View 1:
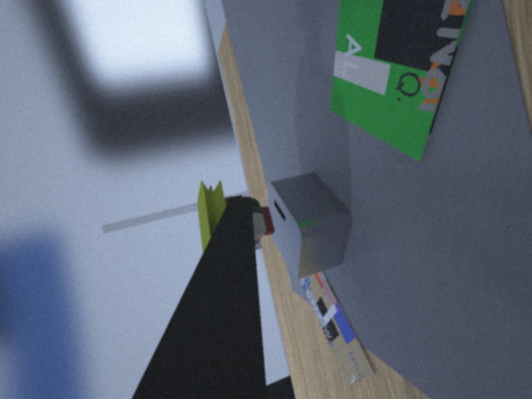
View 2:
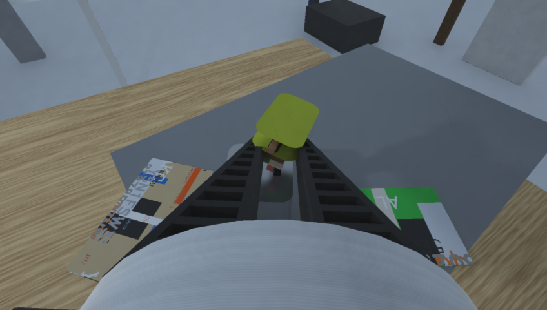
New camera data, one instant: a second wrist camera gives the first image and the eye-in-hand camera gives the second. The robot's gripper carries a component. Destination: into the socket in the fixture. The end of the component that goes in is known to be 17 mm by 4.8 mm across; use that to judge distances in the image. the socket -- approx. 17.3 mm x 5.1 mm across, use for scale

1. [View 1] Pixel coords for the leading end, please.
(270, 220)
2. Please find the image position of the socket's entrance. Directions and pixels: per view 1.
(279, 210)
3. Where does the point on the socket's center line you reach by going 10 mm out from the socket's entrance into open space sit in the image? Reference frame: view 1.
(263, 214)
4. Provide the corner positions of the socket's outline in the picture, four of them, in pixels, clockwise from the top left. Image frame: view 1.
(274, 198), (285, 216), (285, 223), (274, 204)
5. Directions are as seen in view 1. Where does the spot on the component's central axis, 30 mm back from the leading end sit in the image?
(220, 223)
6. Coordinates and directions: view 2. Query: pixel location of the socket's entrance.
(277, 165)
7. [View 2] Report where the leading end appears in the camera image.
(273, 163)
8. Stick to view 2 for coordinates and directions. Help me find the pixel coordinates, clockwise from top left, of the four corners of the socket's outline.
(274, 156), (281, 156), (281, 176), (273, 175)
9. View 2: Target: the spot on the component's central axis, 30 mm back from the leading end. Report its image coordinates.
(285, 129)
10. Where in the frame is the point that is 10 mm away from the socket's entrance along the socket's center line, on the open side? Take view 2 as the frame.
(277, 156)
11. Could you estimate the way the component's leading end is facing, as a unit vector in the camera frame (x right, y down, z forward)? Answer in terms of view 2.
[-0.24, 0.68, 0.70]
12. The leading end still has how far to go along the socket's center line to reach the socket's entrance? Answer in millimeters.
7 mm
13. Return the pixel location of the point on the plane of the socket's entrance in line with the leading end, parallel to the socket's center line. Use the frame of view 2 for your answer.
(273, 169)
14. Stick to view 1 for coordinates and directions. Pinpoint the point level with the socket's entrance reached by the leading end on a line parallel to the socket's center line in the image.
(281, 217)
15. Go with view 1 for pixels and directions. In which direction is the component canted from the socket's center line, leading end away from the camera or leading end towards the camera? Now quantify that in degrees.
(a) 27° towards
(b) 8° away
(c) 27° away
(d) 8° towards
b
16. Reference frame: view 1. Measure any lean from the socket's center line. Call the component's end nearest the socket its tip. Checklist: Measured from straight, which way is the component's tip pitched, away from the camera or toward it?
The tip is pitched 8° away from the camera.
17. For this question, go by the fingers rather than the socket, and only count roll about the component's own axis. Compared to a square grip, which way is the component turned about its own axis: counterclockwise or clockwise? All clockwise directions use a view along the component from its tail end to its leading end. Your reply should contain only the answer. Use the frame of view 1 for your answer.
clockwise
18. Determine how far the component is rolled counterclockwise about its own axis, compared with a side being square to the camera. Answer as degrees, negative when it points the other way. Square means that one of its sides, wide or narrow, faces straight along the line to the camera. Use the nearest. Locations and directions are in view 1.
29
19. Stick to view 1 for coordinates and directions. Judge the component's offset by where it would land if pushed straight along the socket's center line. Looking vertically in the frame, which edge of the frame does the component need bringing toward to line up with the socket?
The top edge
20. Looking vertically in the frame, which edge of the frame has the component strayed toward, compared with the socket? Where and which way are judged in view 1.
The bottom edge
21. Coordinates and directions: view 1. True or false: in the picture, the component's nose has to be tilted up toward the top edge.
True
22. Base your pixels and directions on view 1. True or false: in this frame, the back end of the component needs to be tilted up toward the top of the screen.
False
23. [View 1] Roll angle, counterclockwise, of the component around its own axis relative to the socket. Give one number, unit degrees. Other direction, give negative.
-19
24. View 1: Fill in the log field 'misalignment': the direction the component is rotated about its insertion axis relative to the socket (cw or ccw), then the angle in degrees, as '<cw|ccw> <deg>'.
cw 19
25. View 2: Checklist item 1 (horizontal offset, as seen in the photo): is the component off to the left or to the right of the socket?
Left
